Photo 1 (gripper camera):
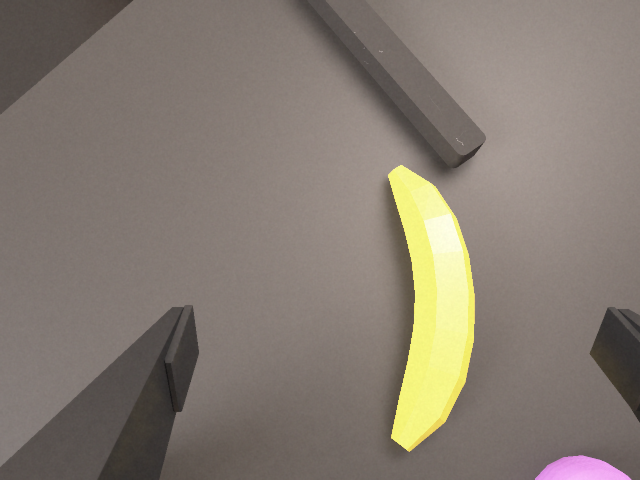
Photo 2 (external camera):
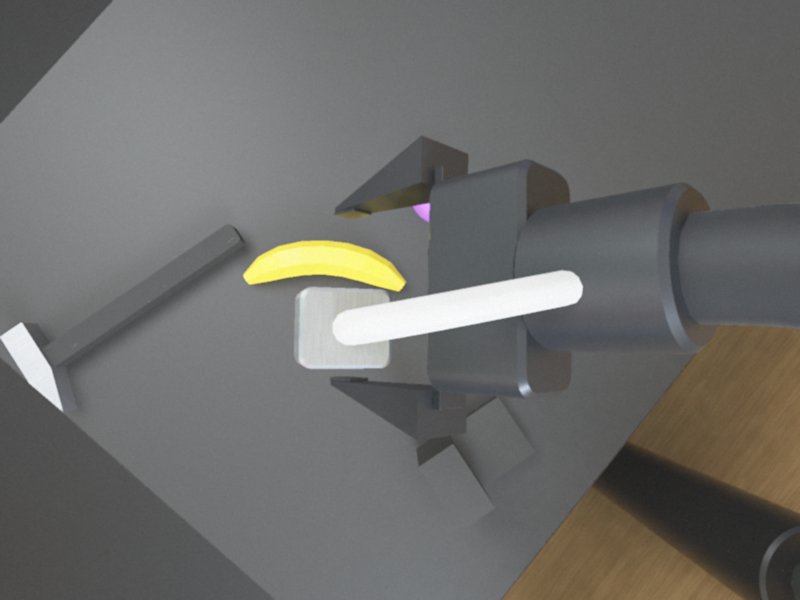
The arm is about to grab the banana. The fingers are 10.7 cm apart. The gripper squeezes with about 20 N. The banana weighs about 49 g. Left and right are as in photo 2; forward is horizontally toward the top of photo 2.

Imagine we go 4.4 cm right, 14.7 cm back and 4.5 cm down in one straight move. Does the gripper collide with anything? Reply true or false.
false
